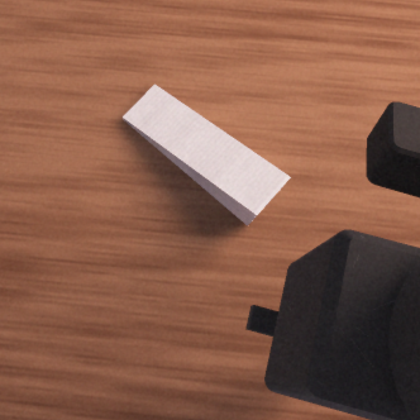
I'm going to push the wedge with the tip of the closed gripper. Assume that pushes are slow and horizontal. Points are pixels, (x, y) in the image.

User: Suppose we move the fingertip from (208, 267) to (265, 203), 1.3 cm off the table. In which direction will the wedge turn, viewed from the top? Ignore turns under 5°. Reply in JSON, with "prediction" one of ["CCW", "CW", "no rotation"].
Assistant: {"prediction": "CCW"}
